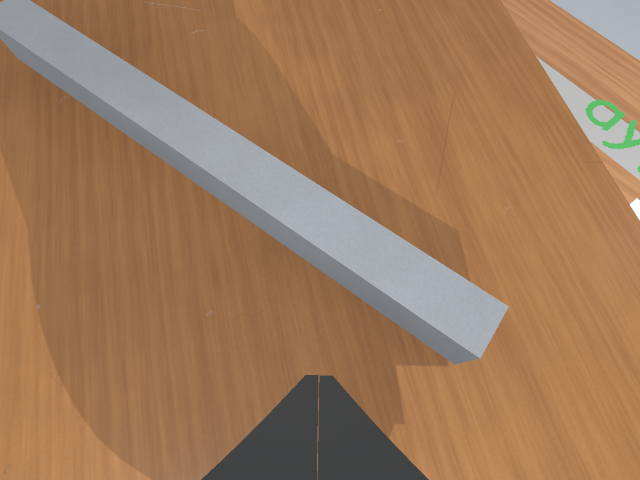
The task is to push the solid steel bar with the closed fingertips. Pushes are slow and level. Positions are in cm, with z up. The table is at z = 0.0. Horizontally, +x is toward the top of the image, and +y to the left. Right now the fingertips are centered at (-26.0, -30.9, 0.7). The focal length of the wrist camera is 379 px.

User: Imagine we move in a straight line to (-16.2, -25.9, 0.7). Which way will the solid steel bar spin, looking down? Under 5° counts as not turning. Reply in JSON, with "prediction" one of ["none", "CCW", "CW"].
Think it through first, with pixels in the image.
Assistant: The push goes from (318, 390) to (182, 107).
In the image, it goes mostly up.
The center of mass is at (208, 154). Projected to the push's height, it's at (209, 158).
The push's line passes through the center of mass.
Pushing up, through the center of mass, slides it with almost no turn.
Answer: {"prediction": "none"}
